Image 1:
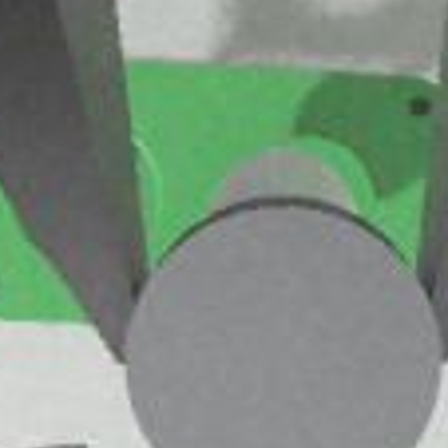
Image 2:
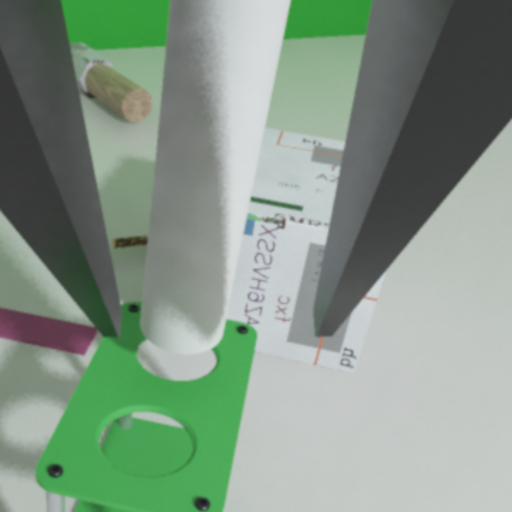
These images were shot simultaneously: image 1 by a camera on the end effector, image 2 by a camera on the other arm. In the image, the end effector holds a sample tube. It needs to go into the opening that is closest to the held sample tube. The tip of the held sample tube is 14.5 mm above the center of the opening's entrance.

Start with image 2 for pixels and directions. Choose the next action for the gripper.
Swing the sample tube's back end 6° away from the viewer, pivoting on its tip. Move the sample tube 6.5 mm away from the viewer. Then slide it straight in.
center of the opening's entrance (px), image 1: x=307, y=206
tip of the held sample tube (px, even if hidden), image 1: x=281, y=218
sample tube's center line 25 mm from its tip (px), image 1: x=281, y=236
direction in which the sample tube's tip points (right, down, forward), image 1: [0.06, -0.21, 0.98]
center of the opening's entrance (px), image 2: x=177, y=352
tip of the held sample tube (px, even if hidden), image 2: x=181, y=327
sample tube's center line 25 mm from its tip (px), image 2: x=191, y=261
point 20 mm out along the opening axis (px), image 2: x=183, y=301
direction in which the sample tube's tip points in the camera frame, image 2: [-0.10, 0.74, 0.67]
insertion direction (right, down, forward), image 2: [-0.09, 0.81, 0.59]
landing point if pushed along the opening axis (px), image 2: x=176, y=365
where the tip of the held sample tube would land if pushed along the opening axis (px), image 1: x=273, y=211
